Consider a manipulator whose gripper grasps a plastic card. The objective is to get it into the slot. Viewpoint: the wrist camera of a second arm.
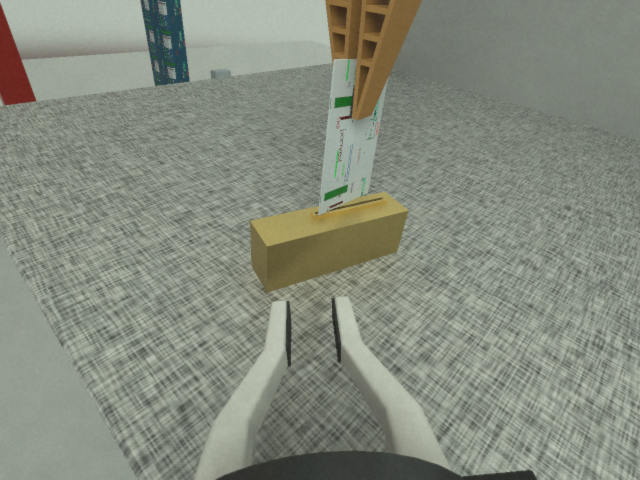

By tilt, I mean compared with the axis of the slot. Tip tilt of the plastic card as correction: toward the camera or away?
As correction, the tip should be tilted 7° away from the camera.
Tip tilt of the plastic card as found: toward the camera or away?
As found, the tip is tilted 7° toward the camera.
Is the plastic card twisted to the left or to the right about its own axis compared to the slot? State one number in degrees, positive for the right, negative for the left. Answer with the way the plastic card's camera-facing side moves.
21
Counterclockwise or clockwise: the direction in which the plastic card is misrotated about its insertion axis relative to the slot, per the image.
counterclockwise
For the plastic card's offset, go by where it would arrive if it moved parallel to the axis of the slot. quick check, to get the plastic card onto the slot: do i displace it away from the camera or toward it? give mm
away from the camera, 5.1 mm
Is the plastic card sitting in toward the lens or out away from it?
in
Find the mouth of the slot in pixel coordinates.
(350, 205)
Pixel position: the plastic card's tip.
(344, 203)
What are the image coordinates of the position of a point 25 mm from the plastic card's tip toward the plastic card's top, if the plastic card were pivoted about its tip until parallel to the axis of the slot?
(350, 168)
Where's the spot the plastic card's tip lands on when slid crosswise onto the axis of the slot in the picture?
(351, 200)
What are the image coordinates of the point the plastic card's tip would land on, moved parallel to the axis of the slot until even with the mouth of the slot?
(344, 208)
